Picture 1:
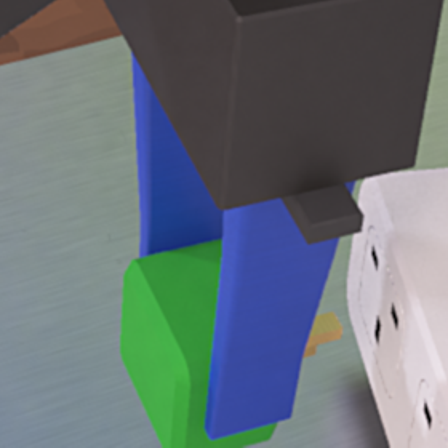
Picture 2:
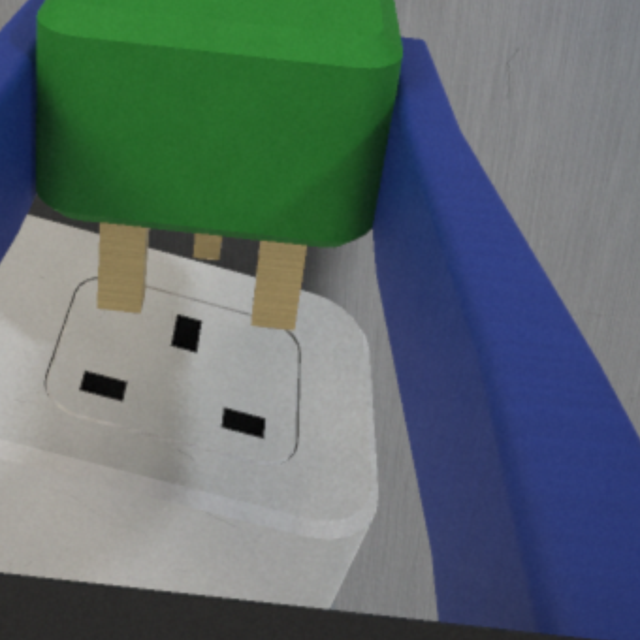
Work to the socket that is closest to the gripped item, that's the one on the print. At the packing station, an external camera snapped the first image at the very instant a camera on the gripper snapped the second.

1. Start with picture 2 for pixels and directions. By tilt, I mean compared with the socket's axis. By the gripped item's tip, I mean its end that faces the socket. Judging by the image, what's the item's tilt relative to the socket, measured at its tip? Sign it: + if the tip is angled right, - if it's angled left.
11°
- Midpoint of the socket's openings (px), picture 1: [380, 311]
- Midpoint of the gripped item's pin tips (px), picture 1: [318, 320]
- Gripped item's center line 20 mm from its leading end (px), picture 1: [249, 337]
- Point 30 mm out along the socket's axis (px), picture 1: [272, 322]
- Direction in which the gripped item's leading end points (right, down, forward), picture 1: [0.91, -0.18, 0.38]
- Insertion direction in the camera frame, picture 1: [0.97, -0.07, 0.24]
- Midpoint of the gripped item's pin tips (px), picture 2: [203, 274]
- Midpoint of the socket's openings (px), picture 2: [181, 363]
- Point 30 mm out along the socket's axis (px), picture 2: [233, 210]
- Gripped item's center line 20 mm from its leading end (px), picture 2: [214, 160]
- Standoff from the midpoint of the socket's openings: 18 mm
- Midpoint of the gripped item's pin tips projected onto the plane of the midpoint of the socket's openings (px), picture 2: [174, 362]
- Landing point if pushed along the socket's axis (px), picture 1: [381, 313]

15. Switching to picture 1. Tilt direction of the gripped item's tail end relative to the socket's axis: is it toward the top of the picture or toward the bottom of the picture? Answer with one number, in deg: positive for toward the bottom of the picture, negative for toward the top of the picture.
+8

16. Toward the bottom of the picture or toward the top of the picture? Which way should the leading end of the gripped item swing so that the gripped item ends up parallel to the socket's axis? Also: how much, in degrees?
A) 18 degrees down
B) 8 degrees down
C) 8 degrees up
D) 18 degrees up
B
